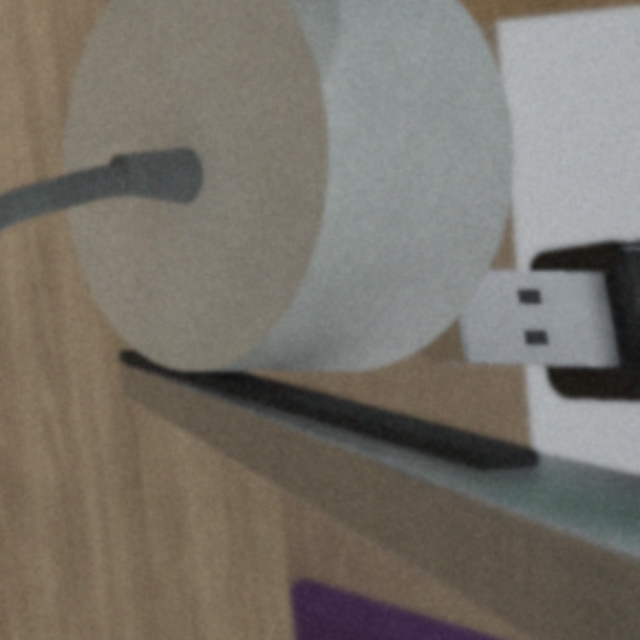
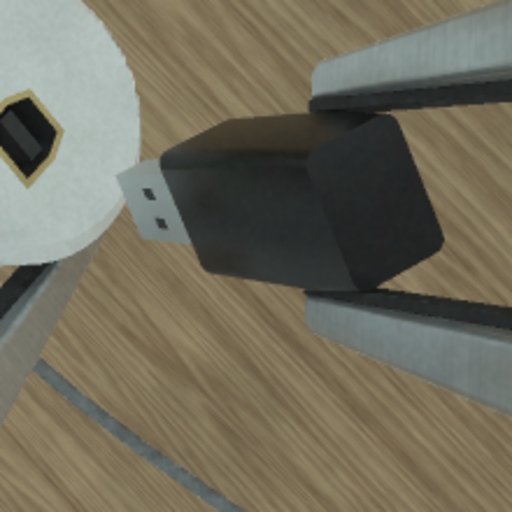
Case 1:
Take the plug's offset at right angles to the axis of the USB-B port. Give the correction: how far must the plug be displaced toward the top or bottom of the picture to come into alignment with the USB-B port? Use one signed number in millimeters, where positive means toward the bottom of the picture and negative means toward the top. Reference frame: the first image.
-12.4 mm

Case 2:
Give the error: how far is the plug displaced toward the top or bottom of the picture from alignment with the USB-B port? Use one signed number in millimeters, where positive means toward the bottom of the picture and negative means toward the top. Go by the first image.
+12.4 mm

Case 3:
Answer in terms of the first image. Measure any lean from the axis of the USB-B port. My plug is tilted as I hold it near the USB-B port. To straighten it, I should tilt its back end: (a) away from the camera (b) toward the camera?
a

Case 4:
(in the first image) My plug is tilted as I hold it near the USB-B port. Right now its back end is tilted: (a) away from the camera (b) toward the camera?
b

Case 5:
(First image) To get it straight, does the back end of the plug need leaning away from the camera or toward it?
Away from the camera

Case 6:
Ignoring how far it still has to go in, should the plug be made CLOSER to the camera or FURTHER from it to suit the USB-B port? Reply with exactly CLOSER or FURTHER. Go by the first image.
CLOSER

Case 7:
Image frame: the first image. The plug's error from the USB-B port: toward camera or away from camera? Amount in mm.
Away from camera, 4.3 mm.
